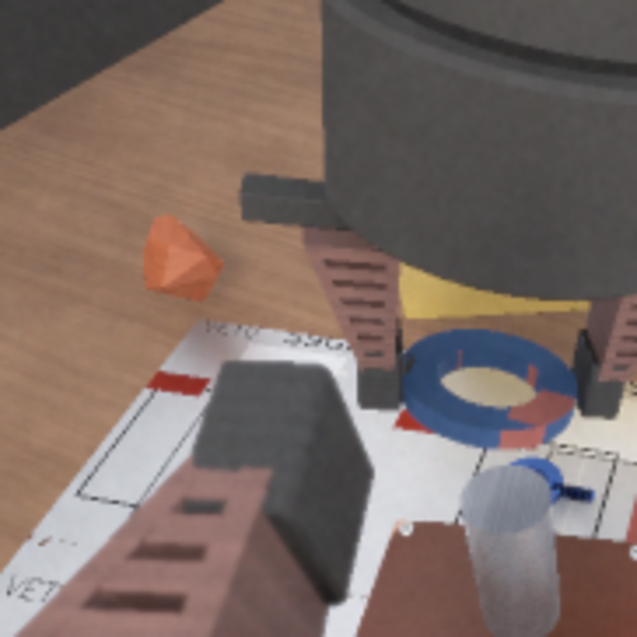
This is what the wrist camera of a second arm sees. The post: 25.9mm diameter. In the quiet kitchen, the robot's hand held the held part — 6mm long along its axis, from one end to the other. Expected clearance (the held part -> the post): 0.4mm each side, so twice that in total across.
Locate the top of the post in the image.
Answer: x=505, y=498
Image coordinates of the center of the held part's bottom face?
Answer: x=488, y=396
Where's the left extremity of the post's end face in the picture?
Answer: x=460, y=504
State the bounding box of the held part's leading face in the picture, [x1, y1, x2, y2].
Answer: [399, 348, 573, 450]
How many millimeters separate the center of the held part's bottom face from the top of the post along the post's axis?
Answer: 30 mm
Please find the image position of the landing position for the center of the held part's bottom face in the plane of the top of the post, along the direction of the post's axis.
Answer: x=499, y=473
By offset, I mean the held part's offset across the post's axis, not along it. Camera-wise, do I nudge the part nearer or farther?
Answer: nearer
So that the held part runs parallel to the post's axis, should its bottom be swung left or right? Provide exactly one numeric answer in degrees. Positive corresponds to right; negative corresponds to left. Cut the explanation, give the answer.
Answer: +13
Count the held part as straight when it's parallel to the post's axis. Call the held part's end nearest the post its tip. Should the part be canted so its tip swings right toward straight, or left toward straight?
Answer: Right
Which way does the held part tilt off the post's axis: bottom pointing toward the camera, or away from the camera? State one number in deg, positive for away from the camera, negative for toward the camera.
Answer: -7
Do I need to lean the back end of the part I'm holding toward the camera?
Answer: Yes.
